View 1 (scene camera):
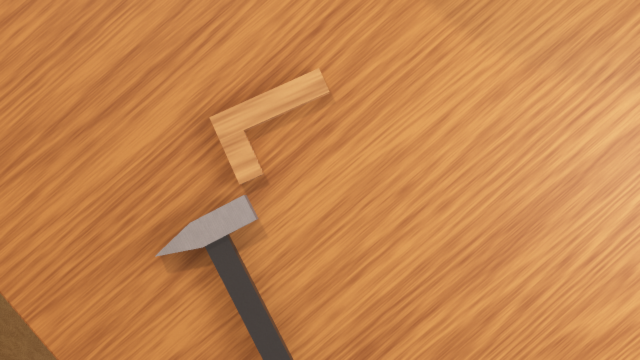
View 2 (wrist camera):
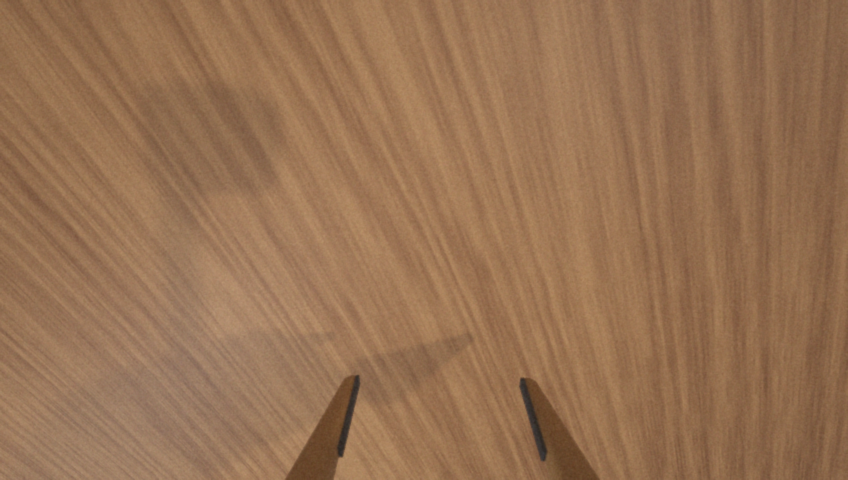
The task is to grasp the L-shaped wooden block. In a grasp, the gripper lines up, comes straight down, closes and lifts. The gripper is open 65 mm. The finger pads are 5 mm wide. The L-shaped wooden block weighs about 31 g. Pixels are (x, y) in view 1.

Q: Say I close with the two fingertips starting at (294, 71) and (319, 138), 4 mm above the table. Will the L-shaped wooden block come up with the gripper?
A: Yes.
